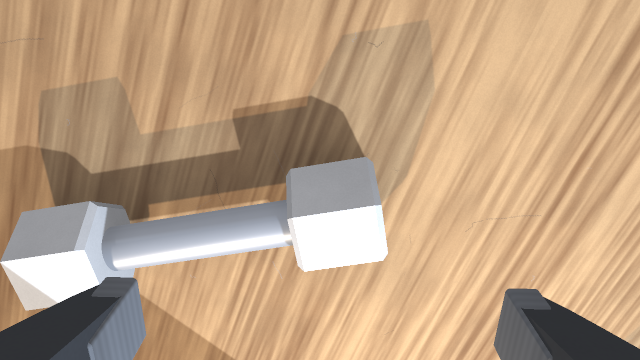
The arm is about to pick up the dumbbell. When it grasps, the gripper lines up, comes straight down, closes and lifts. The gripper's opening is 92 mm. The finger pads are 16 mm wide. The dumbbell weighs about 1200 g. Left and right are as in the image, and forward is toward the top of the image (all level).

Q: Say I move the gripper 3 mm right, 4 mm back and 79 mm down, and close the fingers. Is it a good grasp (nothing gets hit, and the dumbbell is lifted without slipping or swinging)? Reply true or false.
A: false

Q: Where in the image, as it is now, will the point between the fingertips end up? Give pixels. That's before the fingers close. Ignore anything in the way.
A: [330, 200]
